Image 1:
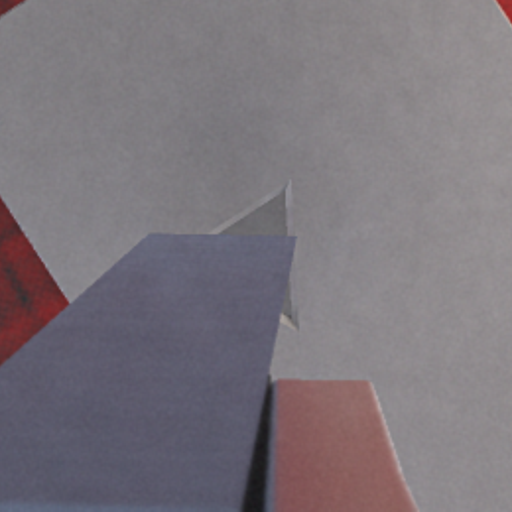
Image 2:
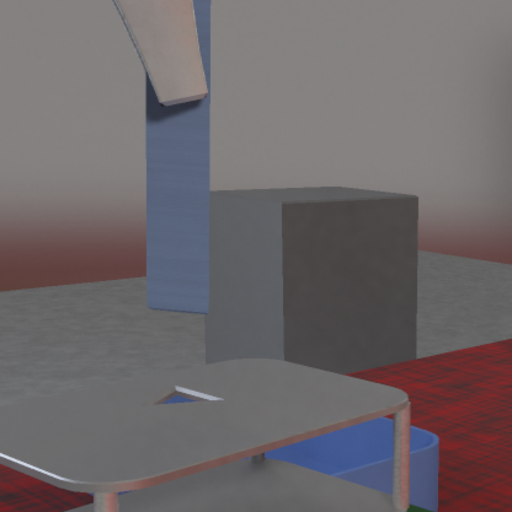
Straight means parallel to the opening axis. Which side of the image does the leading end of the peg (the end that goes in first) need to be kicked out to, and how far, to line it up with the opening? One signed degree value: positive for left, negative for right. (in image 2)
-2.1°

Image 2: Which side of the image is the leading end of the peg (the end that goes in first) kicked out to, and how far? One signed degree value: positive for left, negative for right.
2.1°

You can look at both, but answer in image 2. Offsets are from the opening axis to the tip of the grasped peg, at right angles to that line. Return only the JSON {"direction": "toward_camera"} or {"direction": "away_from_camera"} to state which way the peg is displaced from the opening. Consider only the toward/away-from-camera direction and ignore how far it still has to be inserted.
{"direction": "away_from_camera"}

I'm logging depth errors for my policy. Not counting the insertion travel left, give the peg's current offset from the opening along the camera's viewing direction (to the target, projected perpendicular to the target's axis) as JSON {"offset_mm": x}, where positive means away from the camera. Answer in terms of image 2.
{"offset_mm": 2.4}

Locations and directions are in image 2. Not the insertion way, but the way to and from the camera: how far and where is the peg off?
2.4 mm too far from the camera

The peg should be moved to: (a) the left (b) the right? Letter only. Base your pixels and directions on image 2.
a

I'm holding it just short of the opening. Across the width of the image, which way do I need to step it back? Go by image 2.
To the left.

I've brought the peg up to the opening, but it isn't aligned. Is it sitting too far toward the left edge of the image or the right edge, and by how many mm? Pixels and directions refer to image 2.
The right edge, 2.6 mm
